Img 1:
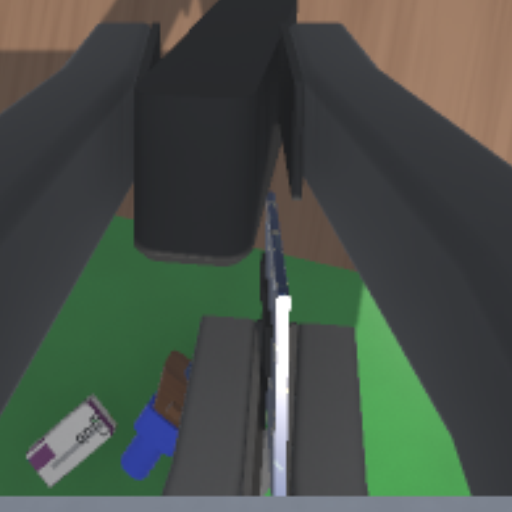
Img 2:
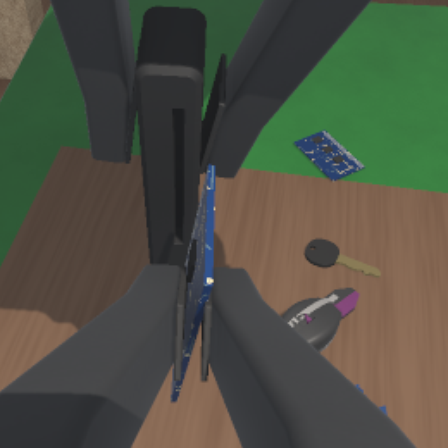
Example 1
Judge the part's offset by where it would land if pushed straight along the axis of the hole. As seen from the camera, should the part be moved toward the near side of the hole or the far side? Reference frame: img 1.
near
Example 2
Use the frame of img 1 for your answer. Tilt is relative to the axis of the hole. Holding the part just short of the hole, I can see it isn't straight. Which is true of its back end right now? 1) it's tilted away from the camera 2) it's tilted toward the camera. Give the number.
2
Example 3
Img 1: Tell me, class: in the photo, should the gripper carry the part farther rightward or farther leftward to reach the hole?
It should carry it farther leftward.
